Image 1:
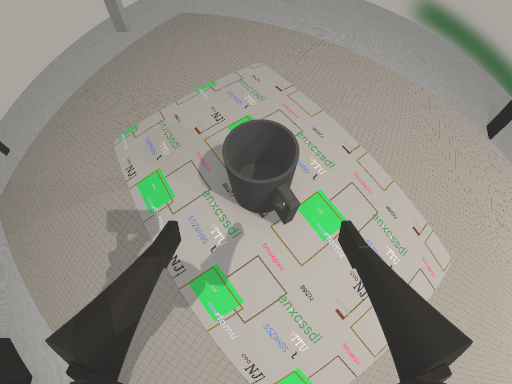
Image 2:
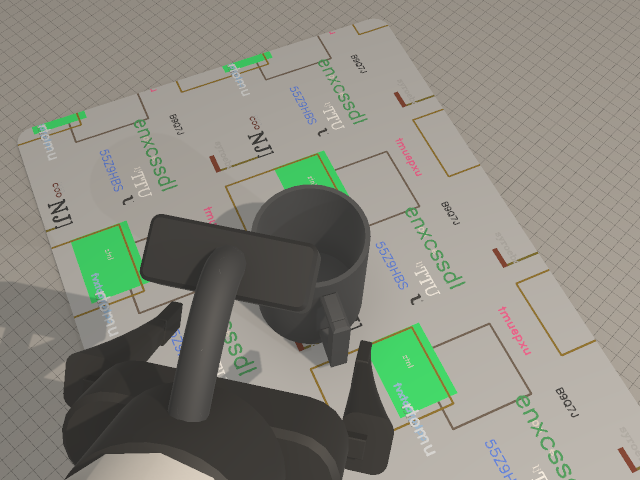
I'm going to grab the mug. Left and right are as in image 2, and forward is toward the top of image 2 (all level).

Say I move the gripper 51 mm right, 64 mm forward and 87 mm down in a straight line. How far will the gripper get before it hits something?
About 102 mm
